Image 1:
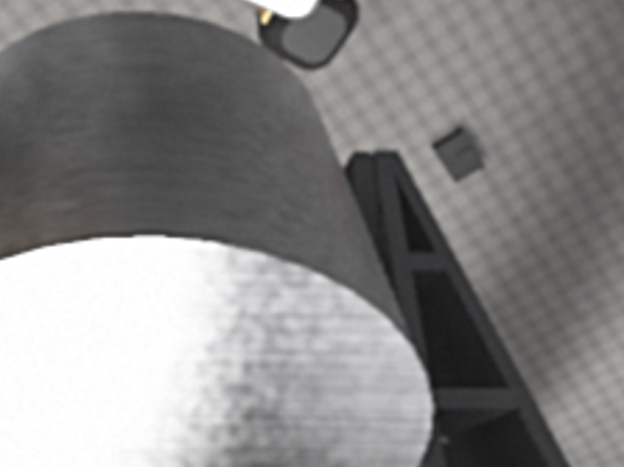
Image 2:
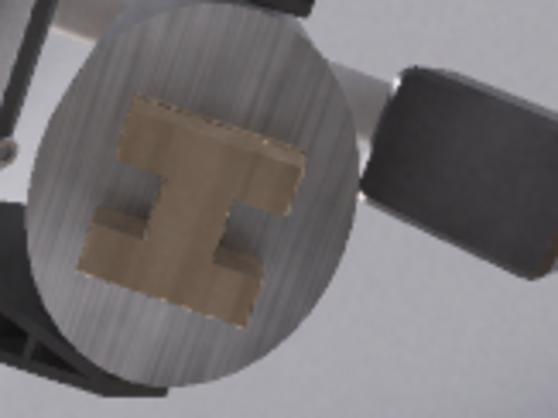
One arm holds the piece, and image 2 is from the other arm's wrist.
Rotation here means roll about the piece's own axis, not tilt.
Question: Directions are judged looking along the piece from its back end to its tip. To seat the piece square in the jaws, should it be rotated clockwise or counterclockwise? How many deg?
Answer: counterclockwise, 1.1°
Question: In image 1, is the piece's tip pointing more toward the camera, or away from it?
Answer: away
